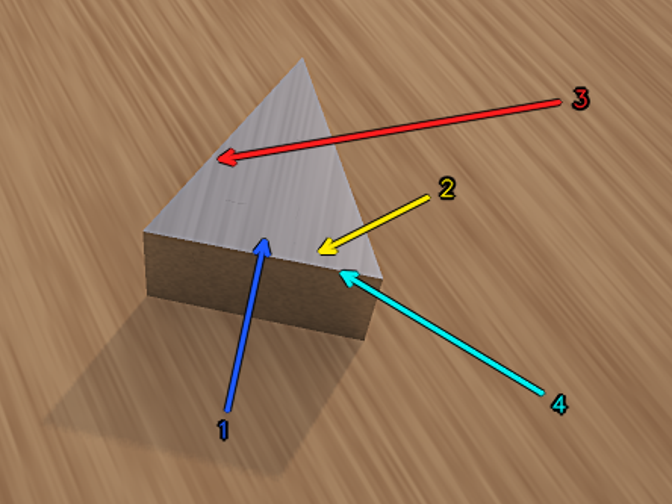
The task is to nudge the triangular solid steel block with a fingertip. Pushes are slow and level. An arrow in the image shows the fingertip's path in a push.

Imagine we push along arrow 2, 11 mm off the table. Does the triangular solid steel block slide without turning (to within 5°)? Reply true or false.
false
